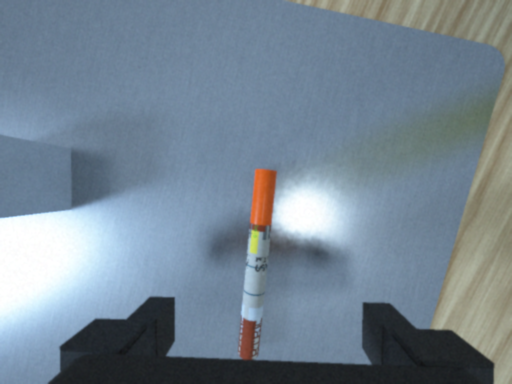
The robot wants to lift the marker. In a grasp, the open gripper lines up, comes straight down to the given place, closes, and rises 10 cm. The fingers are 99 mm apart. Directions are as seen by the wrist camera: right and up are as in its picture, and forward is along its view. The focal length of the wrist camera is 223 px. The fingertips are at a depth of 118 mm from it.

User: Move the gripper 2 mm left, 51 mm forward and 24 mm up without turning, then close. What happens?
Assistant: It's held firmly, and lifts cleanly.

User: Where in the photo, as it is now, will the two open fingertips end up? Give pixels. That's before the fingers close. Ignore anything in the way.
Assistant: [196, 249] and [327, 251]

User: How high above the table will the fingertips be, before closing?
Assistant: 7 mm
